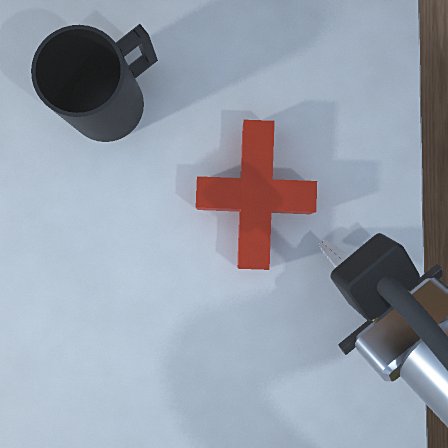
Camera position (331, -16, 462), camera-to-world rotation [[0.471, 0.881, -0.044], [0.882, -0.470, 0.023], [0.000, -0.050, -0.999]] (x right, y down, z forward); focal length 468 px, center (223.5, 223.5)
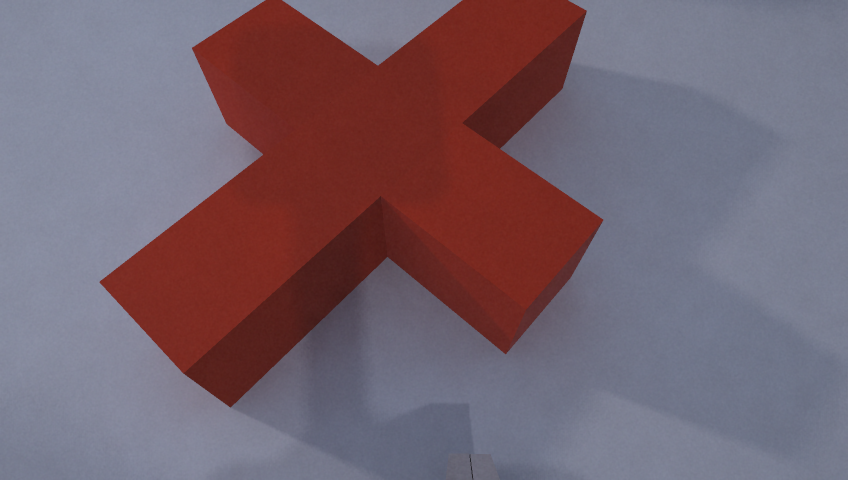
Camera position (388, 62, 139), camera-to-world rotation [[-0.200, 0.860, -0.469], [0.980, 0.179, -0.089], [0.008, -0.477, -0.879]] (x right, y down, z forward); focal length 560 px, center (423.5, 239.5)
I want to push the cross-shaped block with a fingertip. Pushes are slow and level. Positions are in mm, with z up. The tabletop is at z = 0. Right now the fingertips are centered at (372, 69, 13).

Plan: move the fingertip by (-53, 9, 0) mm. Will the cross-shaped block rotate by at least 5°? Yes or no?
Yes

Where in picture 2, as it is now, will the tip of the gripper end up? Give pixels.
(536, 252)

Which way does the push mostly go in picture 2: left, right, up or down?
up

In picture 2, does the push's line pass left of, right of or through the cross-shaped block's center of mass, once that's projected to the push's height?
Right of it
